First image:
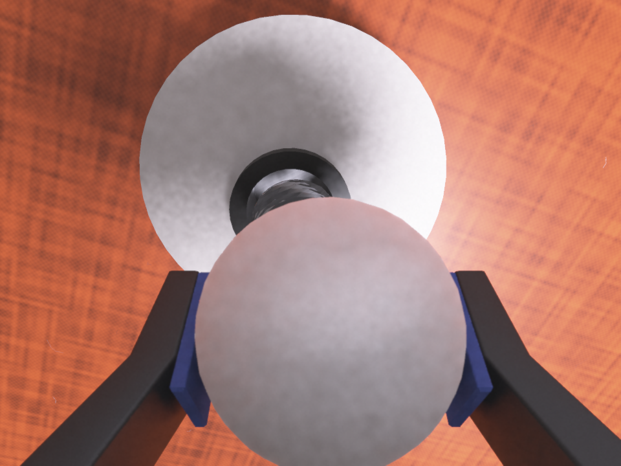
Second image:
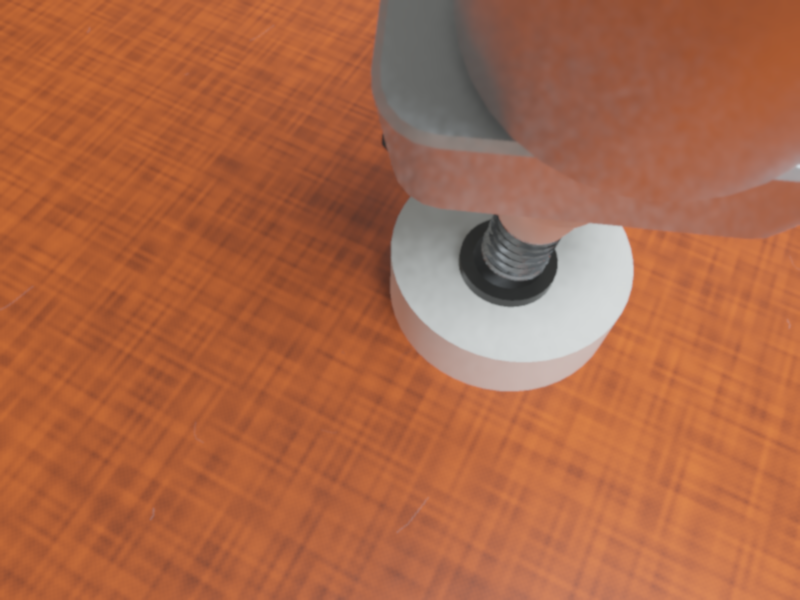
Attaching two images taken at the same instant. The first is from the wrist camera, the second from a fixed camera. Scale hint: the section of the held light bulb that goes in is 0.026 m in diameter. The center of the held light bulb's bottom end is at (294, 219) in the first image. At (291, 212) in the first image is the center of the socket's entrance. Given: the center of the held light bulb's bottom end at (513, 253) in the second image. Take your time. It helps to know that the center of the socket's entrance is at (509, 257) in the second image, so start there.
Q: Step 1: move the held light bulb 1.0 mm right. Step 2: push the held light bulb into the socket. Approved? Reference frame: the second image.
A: Not yet. That move goes the wrong way. Swing the held light bulb's rear end 6° left and 2° toward the camera, pivoting on its leading end. Move the held light bulb 1.0 mm left. Then guide it straight in.
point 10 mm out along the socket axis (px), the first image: (291, 224)
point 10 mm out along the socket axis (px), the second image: (513, 243)
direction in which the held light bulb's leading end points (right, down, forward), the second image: [-0.13, 0.49, 0.86]
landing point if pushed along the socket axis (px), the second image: (511, 259)
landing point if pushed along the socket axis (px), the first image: (294, 214)

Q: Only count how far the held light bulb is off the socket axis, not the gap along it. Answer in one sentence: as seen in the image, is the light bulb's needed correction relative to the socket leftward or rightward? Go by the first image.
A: Its needed correction is leftward.
